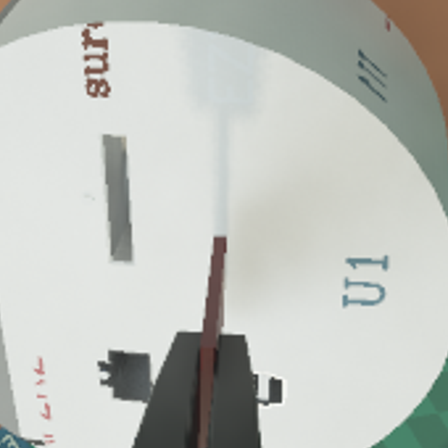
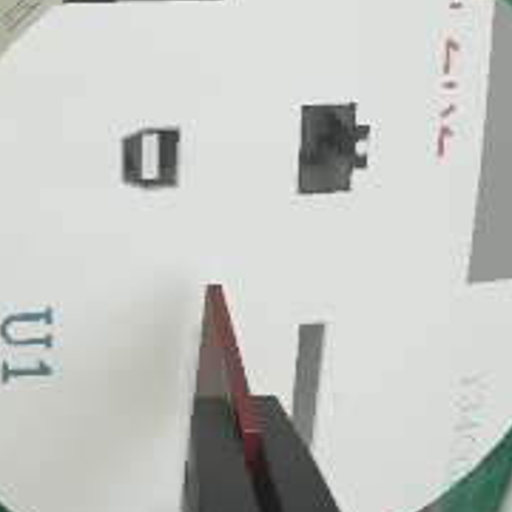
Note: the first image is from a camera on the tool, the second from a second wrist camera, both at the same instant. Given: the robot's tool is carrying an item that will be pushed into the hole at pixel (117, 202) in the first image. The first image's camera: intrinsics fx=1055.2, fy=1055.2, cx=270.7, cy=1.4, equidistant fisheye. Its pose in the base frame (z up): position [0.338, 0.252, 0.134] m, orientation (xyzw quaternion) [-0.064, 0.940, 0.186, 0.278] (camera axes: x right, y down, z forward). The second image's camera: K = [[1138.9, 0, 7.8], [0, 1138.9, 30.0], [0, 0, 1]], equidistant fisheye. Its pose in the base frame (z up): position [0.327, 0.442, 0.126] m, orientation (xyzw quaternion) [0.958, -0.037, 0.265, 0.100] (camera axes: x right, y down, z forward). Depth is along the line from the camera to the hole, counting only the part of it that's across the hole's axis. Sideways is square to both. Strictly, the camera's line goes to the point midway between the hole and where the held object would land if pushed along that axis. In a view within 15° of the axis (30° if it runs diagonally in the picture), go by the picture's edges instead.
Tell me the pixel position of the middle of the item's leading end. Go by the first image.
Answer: x=218, y=296

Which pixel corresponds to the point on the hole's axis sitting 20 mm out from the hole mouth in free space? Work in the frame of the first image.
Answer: x=89, y=272

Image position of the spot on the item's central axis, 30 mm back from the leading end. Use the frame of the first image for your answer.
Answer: x=206, y=405

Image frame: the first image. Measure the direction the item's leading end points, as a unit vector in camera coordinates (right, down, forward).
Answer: [0.01, -0.28, 0.96]

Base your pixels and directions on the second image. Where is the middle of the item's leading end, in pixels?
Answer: x=205, y=356

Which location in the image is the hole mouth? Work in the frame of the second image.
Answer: x=305, y=399

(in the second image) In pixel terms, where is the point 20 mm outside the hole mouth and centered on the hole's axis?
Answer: x=347, y=470

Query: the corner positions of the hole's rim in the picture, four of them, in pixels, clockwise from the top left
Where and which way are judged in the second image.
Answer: x=300, y=326, x=325, y=323, x=310, y=466, x=286, y=469

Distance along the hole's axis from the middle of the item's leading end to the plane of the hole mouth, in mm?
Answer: 6.9 mm

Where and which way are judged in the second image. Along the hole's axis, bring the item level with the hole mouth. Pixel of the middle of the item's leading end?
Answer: x=195, y=334

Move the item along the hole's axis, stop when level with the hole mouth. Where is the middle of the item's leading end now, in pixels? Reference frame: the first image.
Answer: x=223, y=272

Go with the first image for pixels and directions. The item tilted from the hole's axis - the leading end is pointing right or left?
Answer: Left

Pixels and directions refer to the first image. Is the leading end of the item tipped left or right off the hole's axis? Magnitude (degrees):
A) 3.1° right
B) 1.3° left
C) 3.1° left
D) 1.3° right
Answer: C

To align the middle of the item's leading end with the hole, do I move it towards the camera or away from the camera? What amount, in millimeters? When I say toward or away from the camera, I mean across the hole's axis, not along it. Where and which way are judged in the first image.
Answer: Towards, 7.6 mm

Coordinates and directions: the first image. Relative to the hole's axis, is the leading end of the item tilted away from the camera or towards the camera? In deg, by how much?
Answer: Away, 7.5°

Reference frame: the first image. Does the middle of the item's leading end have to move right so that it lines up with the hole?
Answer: No

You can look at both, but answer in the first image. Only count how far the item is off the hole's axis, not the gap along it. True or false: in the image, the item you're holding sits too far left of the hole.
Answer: False

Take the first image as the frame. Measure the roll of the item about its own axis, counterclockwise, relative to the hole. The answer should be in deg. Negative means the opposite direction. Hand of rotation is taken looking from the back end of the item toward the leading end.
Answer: -1.5

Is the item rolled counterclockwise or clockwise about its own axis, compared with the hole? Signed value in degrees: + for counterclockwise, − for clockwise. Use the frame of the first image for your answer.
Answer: -1.5

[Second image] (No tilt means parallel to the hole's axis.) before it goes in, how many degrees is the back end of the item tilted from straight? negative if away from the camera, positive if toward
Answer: -3.3°

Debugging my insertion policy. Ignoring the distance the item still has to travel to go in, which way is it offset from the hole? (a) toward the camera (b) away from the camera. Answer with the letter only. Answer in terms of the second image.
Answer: a
